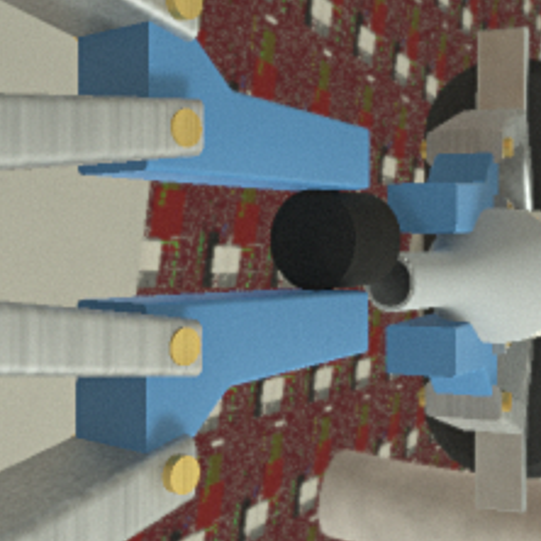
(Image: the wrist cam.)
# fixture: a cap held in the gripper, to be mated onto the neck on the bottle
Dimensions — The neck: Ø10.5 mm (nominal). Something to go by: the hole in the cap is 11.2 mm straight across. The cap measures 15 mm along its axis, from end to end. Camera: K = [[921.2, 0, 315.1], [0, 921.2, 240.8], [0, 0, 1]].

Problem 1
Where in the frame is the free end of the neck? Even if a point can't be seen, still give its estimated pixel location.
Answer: [389, 282]

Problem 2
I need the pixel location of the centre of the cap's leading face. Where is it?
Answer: [360, 239]

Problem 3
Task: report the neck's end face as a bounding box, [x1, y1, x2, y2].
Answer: [363, 252, 415, 311]

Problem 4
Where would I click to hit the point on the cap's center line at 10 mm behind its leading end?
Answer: [328, 239]

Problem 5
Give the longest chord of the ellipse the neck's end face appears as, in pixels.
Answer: 60 px

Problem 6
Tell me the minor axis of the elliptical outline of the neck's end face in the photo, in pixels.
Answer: 52 px

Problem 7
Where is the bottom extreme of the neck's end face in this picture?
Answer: [390, 312]

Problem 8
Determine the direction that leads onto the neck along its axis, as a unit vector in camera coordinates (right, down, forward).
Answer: [0.55, 0.01, 0.83]

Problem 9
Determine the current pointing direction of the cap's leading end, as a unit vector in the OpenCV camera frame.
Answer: [0.54, -0.01, 0.84]

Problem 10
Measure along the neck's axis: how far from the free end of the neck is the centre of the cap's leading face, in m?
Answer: 0.0093 m

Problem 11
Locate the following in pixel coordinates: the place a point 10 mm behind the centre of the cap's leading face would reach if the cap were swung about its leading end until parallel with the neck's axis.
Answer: [327, 238]

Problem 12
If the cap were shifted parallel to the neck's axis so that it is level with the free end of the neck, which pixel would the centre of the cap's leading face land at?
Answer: [387, 239]

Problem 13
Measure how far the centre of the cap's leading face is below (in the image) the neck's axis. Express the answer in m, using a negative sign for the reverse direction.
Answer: -0.0074

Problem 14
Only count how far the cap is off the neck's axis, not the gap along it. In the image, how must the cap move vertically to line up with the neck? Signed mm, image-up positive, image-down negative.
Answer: -7.4 mm

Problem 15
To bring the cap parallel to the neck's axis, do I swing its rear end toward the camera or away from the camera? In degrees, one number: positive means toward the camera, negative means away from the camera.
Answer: -0.6
